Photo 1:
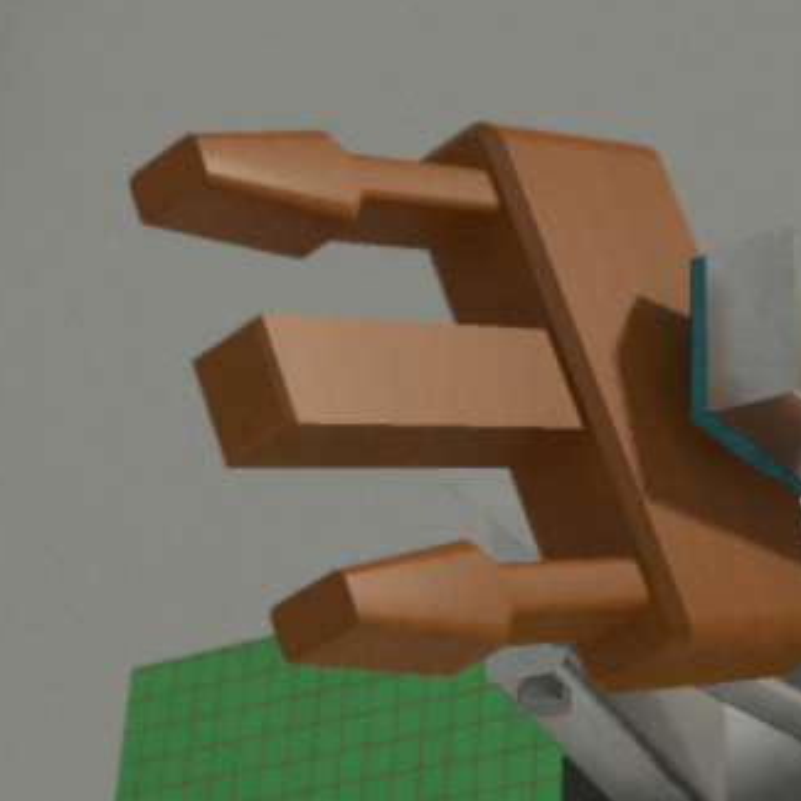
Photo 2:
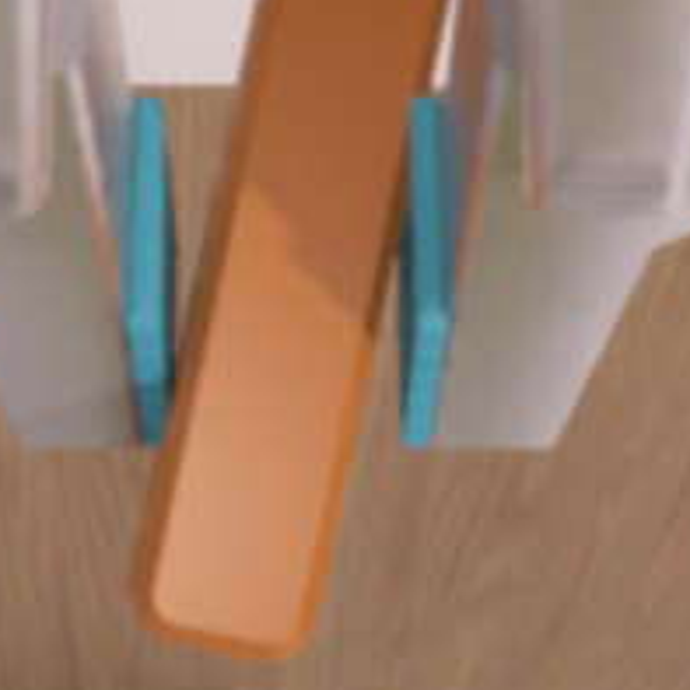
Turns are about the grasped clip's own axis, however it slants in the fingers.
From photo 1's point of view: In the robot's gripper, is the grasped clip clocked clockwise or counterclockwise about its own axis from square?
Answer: counterclockwise
